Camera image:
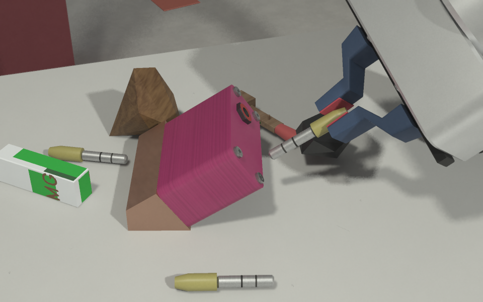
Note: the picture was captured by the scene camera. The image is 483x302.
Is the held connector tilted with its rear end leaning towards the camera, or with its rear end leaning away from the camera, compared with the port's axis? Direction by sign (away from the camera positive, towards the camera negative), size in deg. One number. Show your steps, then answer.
If it were straight, the held connector would be seen about 74° from end-on
It's seen about 78° from end-on
Its rear end leans 78 - 74 = 4° away from the camera, so its leading end points towards the camera
=> 4

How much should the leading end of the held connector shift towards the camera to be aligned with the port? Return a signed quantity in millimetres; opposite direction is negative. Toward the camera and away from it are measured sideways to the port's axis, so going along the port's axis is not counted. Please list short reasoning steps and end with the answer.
Leading end at [270, 155], port at [245, 112]
Gap along the axis ≈ 2.4 mm
Pushed straight in, it lands at [267, 157]
Its miss has a component of 3.8 px towards the camera
Scale that way ≈ 0.48 px/mm
Offset = 3.8 / 0.48 = 7.9 mm
=> -7.9
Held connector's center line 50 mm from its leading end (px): [344, 113]
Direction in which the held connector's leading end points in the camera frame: [-0.84, 0.49, 0.24]
